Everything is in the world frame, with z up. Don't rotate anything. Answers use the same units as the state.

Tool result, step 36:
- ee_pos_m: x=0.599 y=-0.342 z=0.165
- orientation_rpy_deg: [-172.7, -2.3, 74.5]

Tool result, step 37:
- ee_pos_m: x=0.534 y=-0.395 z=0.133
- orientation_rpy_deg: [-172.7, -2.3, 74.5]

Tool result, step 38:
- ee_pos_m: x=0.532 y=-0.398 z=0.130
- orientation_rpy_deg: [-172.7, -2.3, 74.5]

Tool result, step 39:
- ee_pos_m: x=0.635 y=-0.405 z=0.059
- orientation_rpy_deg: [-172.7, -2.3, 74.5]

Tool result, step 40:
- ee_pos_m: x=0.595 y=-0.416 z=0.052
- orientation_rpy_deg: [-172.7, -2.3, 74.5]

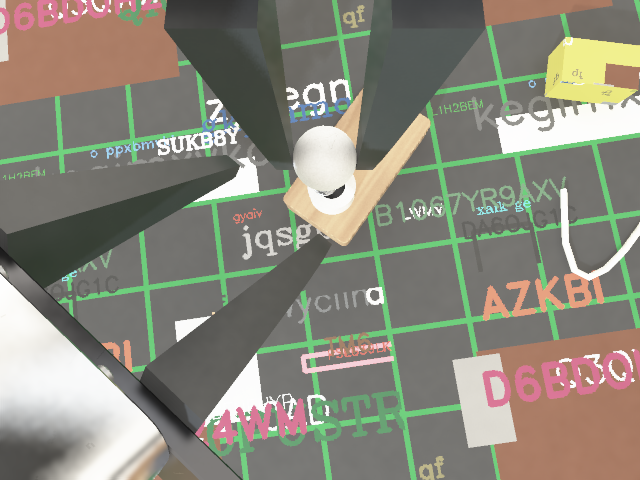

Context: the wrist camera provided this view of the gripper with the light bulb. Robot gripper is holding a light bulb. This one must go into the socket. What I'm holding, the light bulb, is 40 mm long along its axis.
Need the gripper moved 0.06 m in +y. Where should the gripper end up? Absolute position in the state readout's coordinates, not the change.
x=0.595 y=-0.356 z=0.052
